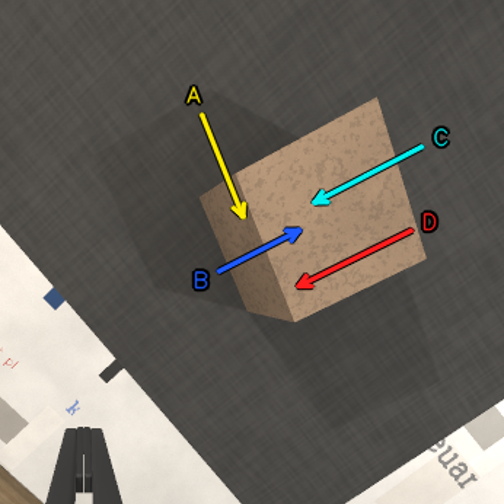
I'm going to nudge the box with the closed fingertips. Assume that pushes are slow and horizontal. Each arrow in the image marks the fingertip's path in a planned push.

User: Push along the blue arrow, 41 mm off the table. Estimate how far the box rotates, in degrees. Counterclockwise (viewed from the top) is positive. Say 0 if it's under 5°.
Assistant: 0
